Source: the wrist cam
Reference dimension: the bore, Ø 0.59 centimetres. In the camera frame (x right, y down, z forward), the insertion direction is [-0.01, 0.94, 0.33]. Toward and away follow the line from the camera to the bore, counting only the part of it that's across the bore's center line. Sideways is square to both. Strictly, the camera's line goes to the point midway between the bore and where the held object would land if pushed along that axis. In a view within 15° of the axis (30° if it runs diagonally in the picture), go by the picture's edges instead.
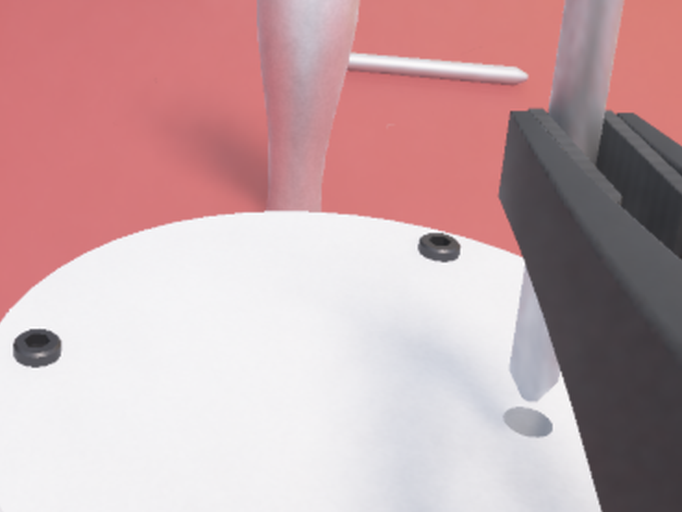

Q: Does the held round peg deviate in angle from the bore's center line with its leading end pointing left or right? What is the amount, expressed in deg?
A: 0°
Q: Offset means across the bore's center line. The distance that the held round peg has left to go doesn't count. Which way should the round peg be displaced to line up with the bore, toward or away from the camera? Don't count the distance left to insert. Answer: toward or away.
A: away
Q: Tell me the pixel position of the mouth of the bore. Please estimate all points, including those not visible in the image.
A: [527, 421]
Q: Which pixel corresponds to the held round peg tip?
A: [530, 396]
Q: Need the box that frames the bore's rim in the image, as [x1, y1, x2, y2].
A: [503, 406, 552, 437]
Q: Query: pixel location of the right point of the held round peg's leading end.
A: [539, 399]
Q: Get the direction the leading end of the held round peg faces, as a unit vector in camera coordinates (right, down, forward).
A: [-0.01, 0.94, 0.33]
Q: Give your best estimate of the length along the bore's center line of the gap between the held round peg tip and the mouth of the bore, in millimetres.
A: 6.4 mm
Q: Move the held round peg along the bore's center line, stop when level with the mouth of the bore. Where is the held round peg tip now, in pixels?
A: [522, 441]
